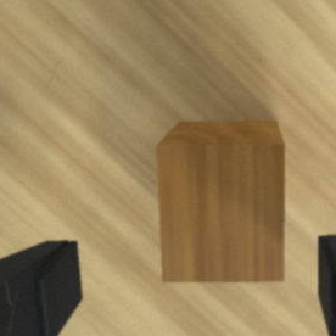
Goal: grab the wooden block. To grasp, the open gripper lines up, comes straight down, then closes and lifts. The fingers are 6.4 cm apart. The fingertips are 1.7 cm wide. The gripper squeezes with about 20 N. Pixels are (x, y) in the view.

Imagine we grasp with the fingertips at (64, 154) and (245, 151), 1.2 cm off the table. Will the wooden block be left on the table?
Yes
